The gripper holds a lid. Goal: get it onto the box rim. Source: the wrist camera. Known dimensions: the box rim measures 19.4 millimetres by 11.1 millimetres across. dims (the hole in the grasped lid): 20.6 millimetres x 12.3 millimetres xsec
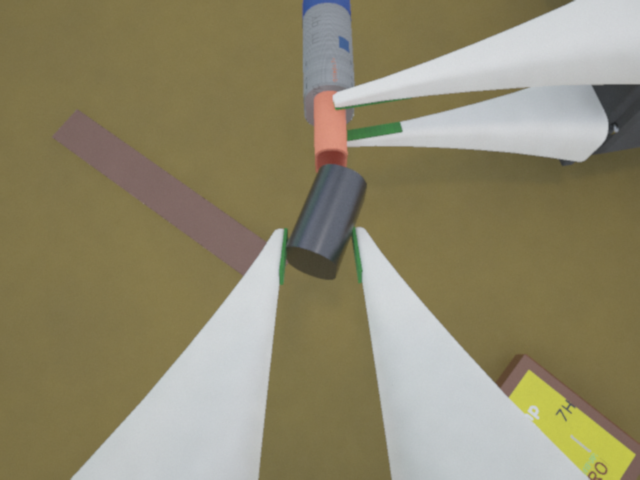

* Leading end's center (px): (342, 185)
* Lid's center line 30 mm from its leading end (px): (311, 263)
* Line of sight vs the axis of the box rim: 59 deg
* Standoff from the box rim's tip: 9.3 mm
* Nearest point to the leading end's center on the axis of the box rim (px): (331, 187)
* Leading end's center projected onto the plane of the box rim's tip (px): (341, 161)
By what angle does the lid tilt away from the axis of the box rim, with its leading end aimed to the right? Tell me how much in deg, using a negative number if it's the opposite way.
21
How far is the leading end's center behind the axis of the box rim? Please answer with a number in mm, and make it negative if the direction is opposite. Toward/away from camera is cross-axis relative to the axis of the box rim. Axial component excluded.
-1.0
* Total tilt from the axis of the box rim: 21 deg
